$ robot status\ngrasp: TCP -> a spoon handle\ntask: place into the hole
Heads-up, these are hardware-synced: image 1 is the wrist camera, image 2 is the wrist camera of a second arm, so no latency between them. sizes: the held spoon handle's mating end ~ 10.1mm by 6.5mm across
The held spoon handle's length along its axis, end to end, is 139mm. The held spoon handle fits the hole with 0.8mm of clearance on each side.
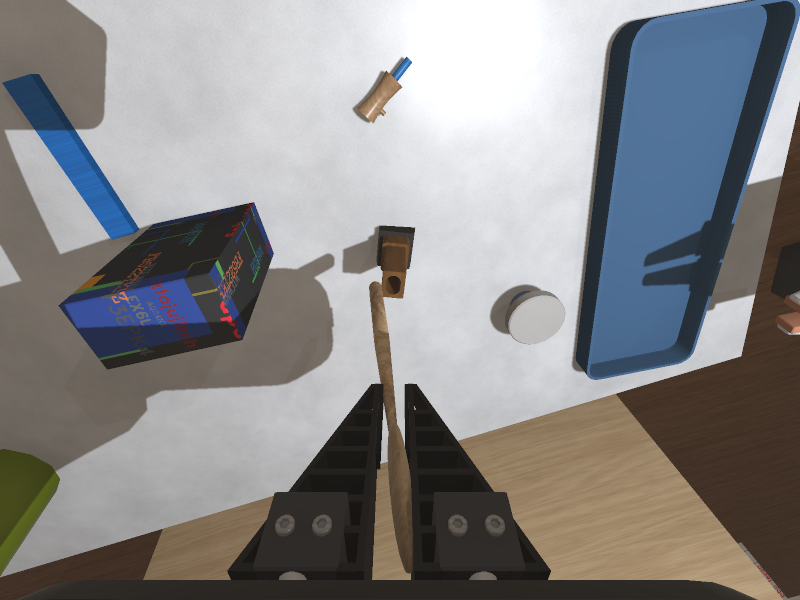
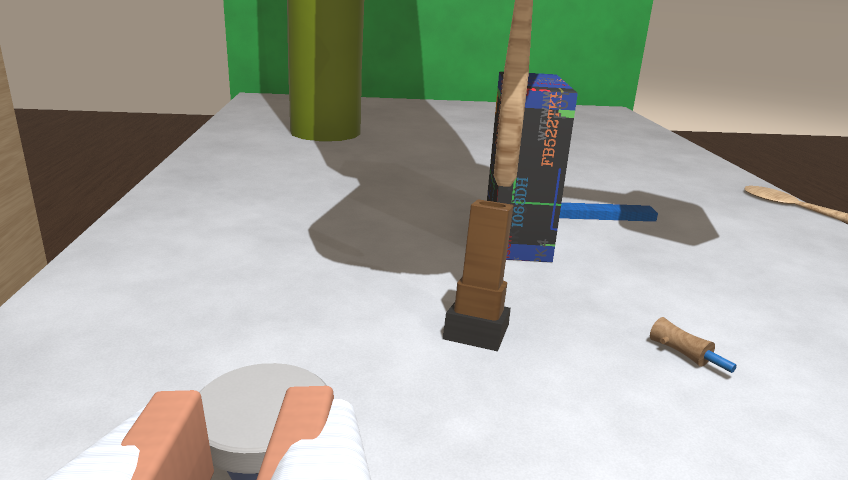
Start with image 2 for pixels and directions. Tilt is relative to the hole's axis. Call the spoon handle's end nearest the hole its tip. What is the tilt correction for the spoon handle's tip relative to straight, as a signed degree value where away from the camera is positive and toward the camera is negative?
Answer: -7°

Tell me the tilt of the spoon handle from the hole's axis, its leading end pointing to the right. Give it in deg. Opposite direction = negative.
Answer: 1

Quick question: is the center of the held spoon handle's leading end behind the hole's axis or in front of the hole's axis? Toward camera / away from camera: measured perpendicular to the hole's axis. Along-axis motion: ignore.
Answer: Behind

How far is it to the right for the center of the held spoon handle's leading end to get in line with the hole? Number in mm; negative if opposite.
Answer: -4.0
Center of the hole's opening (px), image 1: (393, 285)
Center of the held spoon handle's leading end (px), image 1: (374, 286)
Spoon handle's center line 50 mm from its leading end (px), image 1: (382, 342)
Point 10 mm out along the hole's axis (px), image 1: (392, 294)
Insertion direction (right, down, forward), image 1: [0.01, -0.50, 0.86]
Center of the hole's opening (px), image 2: (492, 204)
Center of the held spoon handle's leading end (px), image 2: (504, 185)
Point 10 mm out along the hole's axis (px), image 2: (495, 181)
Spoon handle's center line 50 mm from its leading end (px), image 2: (516, 68)
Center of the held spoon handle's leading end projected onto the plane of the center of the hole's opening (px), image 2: (502, 201)
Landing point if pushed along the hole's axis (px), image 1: (375, 279)
